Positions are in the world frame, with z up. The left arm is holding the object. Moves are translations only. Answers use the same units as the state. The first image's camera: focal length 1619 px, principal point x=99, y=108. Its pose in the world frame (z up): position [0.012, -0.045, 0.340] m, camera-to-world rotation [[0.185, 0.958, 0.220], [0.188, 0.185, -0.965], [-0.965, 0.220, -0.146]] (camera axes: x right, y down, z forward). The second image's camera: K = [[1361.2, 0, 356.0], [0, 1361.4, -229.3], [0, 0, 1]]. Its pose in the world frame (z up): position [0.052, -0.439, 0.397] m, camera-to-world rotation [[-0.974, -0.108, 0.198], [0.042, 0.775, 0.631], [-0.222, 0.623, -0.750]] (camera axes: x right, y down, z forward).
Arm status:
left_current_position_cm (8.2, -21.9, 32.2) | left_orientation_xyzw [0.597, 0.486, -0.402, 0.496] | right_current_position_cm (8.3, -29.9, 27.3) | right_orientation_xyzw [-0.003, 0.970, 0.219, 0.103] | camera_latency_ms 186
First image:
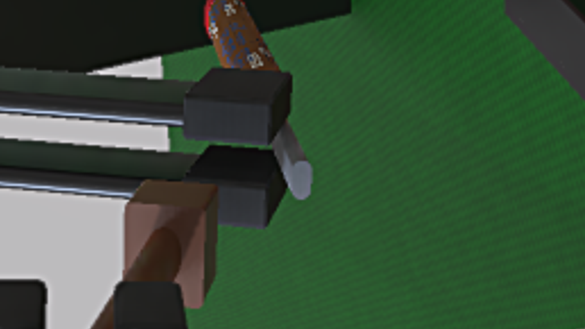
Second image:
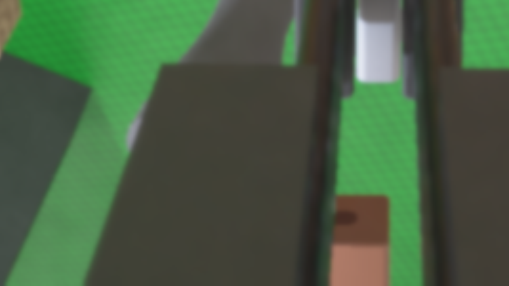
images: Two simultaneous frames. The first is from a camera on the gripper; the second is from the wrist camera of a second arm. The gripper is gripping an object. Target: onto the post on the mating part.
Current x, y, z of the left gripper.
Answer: (8.2, -21.9, 32.2)
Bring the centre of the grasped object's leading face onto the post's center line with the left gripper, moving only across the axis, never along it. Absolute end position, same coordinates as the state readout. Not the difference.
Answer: (8.0, -21.5, 30.2)
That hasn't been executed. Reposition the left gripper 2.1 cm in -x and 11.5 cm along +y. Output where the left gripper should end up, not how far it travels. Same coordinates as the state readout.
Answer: (6.1, -10.4, 32.2)
